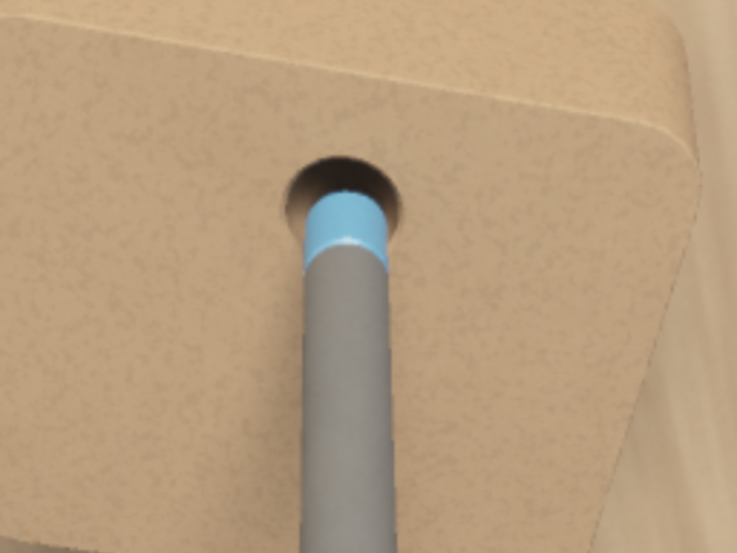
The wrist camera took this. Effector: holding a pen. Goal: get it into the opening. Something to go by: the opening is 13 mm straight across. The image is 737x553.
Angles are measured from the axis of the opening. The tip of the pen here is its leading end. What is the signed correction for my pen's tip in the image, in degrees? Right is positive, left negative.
3.4°
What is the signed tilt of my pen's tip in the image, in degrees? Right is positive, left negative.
-3.4°
